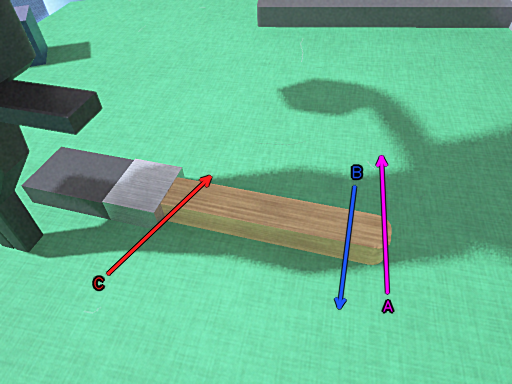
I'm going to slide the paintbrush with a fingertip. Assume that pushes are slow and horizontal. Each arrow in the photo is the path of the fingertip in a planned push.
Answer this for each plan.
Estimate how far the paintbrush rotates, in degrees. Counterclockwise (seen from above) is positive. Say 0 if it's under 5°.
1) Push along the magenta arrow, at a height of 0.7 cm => 28
